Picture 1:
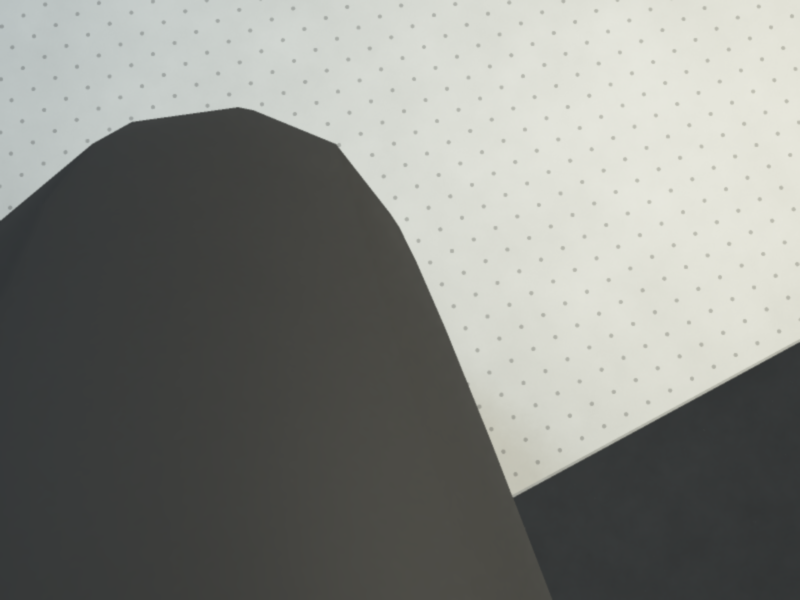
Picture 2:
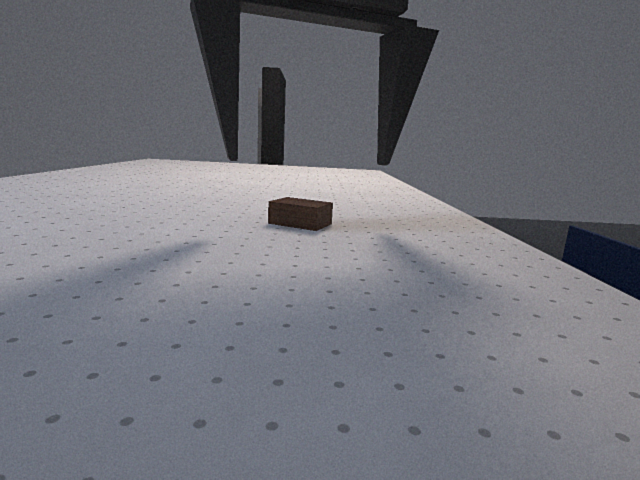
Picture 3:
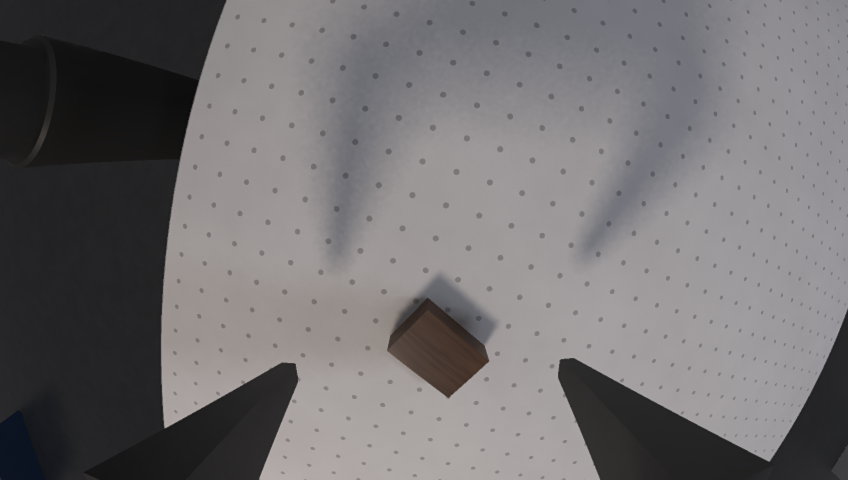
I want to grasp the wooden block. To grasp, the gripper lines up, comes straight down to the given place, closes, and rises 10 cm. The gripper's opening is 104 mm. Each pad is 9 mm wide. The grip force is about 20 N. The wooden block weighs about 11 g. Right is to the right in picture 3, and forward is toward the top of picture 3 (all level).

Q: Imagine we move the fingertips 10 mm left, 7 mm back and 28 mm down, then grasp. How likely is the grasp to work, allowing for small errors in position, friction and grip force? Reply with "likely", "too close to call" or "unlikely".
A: too close to call

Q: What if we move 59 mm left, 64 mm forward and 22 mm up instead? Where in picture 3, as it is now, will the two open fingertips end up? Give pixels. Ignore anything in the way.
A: (119, 223) and (403, 211)

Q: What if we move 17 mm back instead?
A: (302, 406) and (552, 403)
